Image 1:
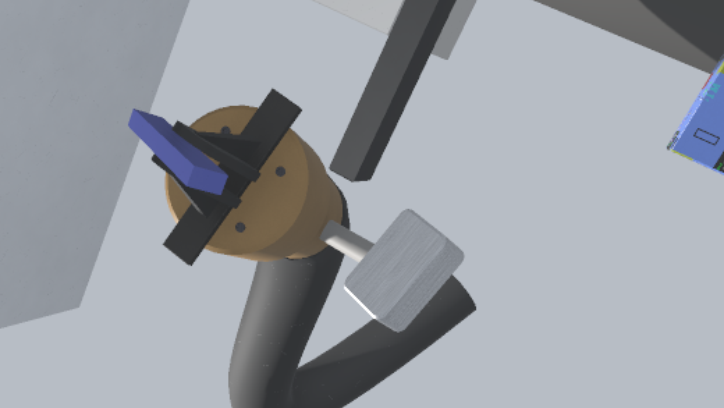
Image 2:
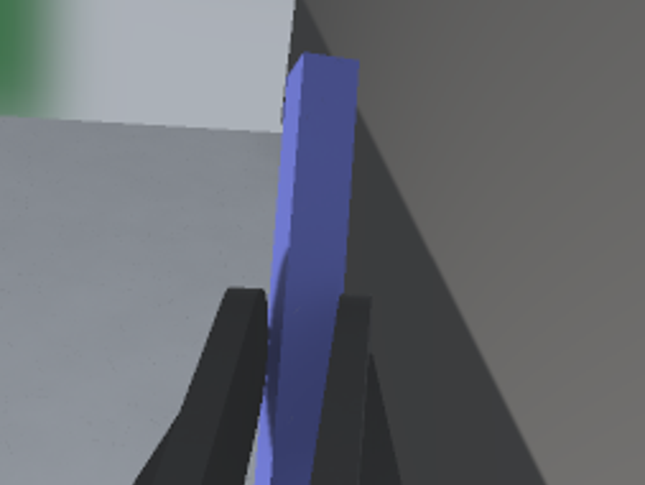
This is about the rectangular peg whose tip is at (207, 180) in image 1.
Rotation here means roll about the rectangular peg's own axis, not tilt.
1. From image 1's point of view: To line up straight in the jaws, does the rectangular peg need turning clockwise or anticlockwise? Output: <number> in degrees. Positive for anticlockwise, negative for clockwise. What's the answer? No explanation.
-16
